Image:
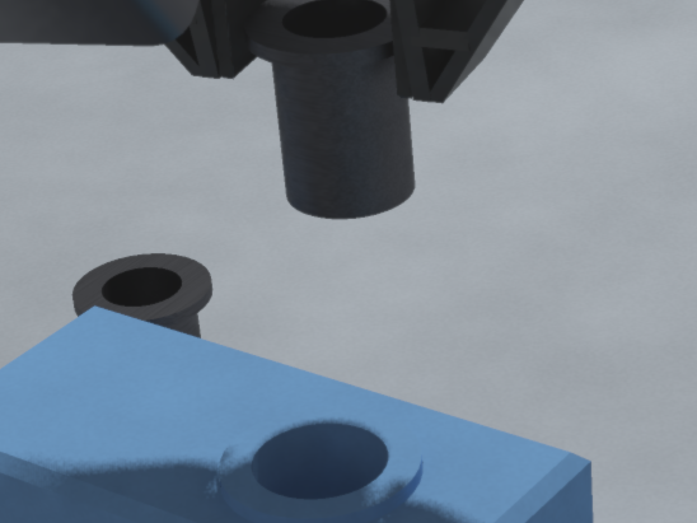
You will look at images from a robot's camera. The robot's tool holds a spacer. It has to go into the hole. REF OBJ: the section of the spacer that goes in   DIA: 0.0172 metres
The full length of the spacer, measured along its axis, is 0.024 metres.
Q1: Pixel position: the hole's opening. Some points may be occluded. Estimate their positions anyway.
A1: (319, 460)
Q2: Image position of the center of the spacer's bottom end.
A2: (350, 189)
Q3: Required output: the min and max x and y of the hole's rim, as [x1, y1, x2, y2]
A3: [251, 423, 388, 499]
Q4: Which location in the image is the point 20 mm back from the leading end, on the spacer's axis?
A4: (337, 49)
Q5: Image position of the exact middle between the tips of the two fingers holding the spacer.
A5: (337, 67)
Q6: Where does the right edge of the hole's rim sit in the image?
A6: (388, 453)
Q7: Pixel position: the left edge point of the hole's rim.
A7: (251, 467)
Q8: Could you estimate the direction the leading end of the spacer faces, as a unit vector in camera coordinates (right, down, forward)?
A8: [0.08, 0.85, 0.52]
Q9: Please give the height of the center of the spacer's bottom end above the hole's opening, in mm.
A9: 32.0 mm
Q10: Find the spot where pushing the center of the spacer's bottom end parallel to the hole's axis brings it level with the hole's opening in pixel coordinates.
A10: (369, 394)
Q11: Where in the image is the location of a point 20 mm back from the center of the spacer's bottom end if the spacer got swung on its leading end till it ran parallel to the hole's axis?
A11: (337, 49)
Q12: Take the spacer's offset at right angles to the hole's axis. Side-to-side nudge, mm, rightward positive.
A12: -7.7 mm
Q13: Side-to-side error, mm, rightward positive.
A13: 7.7 mm
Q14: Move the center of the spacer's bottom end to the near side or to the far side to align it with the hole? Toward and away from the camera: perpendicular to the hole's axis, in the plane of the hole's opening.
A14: near side
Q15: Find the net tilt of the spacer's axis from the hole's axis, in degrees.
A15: 0.0°
